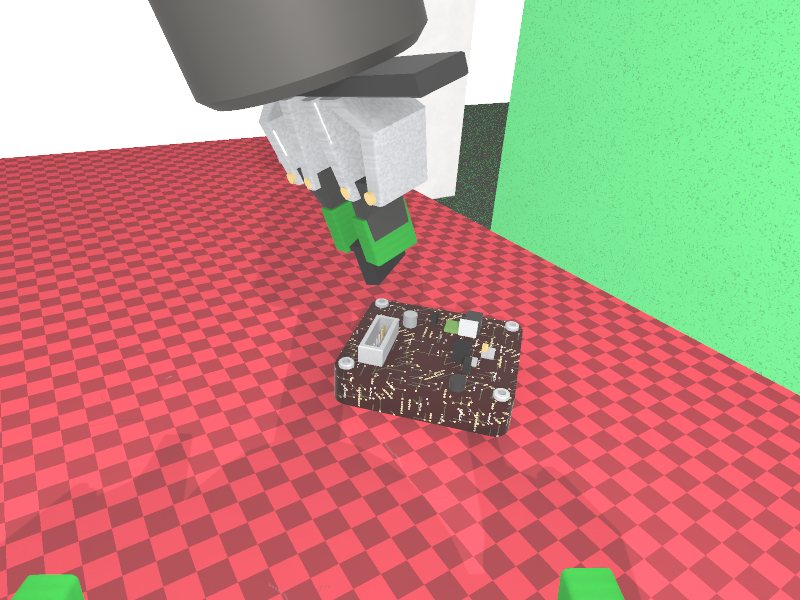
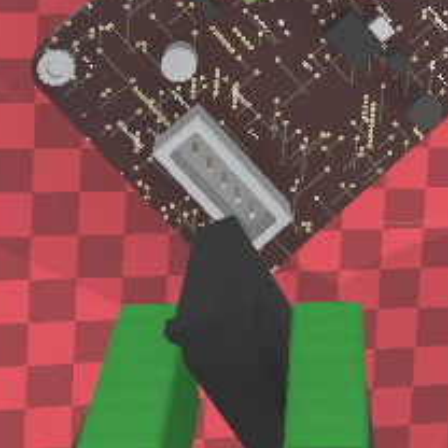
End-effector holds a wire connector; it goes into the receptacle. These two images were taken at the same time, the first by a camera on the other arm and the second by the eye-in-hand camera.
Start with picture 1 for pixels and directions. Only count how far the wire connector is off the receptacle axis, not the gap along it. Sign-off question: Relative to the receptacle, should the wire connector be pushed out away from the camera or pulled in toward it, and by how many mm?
Out away from the camera, 3.0 mm

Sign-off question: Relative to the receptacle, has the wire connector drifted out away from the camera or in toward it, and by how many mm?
In toward the camera, 3.0 mm

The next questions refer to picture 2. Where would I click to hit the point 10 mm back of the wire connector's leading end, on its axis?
(242, 334)

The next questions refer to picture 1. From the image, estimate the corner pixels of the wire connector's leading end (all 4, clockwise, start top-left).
(393, 253), (406, 253), (379, 285), (365, 285)

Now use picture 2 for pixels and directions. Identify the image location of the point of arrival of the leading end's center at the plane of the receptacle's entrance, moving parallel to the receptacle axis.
(242, 188)

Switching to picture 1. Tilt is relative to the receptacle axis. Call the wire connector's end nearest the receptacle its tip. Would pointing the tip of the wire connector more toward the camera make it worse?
No

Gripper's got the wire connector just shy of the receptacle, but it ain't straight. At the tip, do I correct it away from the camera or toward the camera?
Toward

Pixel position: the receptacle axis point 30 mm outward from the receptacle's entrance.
(382, 271)

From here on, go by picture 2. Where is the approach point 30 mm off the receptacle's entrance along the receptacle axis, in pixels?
(226, 267)

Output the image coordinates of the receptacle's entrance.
(223, 188)

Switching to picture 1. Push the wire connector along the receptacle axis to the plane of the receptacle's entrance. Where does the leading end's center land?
(383, 335)

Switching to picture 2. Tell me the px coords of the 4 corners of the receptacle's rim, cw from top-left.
(167, 155), (196, 131), (278, 220), (250, 244)

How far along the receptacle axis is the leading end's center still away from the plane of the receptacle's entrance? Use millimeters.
32.9 mm

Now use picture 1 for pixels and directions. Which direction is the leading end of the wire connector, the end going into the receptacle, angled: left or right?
right

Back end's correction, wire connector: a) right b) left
a

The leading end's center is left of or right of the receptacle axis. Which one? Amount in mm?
1.7 mm right

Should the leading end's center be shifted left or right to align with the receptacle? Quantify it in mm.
1.7 mm left

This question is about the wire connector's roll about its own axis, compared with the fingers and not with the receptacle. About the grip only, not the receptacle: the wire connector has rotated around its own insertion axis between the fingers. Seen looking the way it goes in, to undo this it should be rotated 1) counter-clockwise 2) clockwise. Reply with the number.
2

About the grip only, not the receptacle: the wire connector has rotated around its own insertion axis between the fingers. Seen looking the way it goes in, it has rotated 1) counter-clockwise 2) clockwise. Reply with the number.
1

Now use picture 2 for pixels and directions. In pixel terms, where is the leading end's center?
(250, 277)

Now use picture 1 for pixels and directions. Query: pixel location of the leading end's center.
(386, 269)

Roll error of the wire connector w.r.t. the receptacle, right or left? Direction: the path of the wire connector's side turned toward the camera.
left

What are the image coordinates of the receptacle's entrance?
(379, 331)
